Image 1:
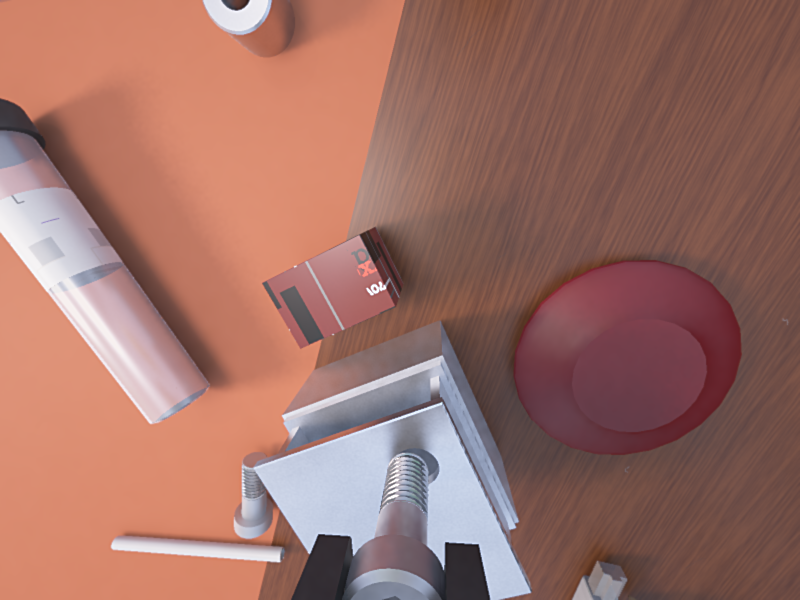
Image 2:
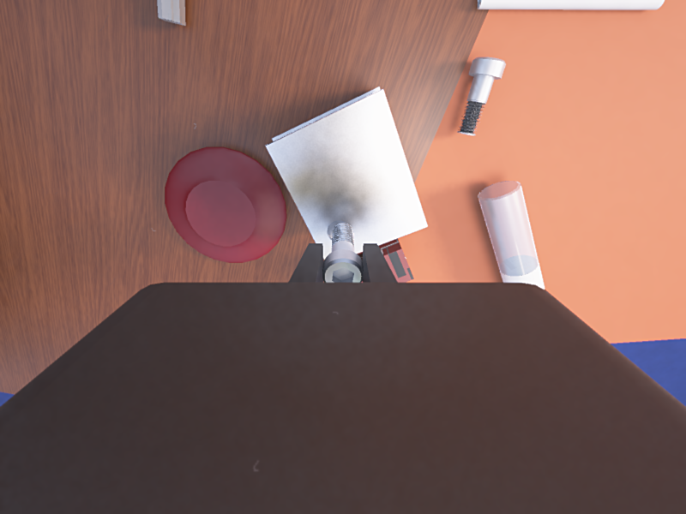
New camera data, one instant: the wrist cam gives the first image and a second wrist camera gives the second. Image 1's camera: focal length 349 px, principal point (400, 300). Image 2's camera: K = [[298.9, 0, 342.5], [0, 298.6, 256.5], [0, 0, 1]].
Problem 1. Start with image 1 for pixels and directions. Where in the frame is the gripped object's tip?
(408, 470)
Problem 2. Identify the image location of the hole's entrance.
(416, 467)
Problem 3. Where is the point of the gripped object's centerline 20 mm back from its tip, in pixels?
(402, 526)
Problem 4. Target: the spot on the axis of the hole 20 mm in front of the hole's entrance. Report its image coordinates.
(412, 531)
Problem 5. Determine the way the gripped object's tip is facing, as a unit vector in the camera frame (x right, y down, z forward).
[0.09, -0.16, 0.98]
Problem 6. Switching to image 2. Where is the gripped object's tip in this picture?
(343, 231)
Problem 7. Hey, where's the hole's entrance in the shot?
(339, 231)
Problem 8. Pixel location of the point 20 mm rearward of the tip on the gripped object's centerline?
(343, 251)
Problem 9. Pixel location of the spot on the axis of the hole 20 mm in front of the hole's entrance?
(338, 247)
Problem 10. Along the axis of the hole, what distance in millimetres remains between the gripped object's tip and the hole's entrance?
0.8 mm
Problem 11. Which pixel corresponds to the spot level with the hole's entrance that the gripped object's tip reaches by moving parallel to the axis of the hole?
(343, 231)
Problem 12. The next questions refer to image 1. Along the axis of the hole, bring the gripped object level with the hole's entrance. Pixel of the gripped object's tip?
(408, 468)
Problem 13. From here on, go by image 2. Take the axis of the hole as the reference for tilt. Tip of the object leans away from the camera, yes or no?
No
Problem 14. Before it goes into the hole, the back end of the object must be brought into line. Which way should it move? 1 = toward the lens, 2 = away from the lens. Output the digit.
1
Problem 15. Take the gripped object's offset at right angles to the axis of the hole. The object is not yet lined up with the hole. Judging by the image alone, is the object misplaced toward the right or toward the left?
Toward the right
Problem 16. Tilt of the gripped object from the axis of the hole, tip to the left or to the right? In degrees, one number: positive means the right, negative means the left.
-0.1
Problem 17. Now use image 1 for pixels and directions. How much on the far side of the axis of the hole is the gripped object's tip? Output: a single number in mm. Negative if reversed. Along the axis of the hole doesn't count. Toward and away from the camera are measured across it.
0.5
